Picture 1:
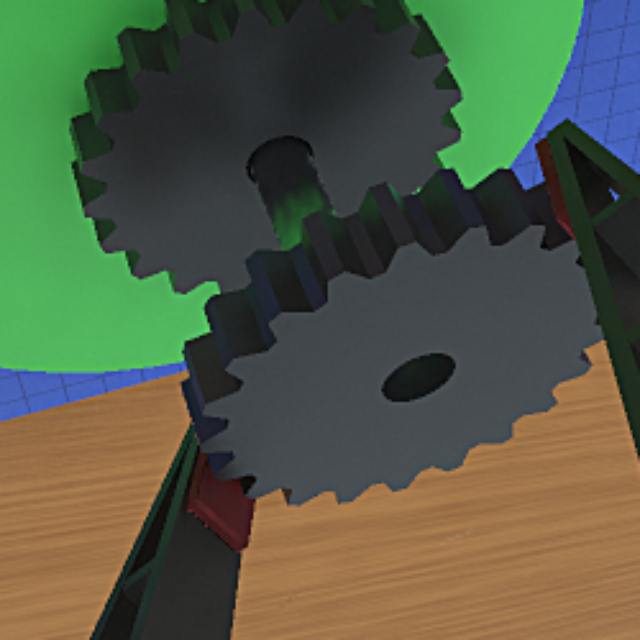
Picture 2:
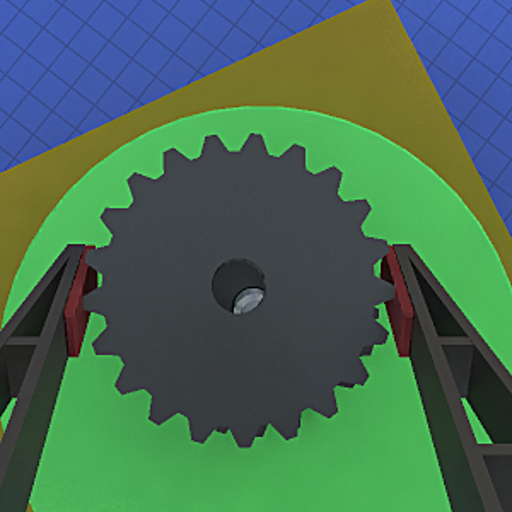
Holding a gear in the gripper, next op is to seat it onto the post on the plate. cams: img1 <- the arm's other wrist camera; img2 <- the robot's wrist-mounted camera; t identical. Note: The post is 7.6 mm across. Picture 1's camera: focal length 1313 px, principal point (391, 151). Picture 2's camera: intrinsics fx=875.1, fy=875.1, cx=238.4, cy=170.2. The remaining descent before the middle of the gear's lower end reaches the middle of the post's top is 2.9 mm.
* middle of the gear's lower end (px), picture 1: (392, 320)
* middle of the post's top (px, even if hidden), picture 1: (338, 302)
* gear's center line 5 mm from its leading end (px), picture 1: (408, 355)
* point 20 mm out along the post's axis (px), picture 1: (398, 446)
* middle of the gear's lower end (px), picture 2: (238, 287)
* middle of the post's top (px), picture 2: (255, 316)
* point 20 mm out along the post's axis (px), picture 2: (258, 325)
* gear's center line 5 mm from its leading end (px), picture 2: (238, 286)
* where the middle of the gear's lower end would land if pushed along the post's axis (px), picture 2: (238, 286)
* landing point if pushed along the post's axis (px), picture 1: (384, 302)

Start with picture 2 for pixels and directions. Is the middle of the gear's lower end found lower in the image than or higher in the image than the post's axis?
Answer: higher

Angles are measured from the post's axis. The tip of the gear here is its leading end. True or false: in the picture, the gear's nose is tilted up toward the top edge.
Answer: False
